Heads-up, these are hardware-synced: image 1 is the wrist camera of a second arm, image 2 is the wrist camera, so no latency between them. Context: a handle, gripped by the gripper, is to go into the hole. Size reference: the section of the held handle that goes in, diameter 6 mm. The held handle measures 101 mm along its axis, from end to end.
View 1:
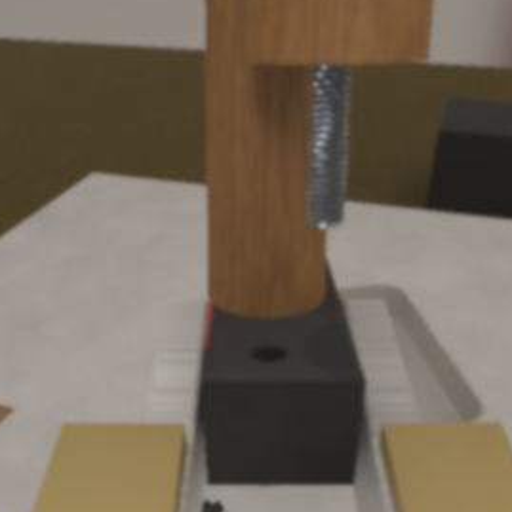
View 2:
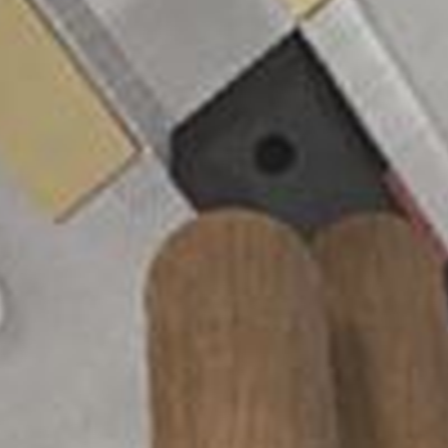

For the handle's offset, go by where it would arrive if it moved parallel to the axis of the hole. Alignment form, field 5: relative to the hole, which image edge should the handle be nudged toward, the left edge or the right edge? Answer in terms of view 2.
Right edge
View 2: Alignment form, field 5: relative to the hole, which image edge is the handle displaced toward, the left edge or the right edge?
Left edge
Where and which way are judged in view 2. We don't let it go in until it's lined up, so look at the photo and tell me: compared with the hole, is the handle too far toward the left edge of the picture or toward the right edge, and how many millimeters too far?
Toward the left edge, 7.8 mm
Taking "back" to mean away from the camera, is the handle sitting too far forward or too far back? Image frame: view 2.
too far back
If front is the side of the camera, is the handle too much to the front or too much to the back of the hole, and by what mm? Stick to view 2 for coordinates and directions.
Too much to the back, 3.8 mm.
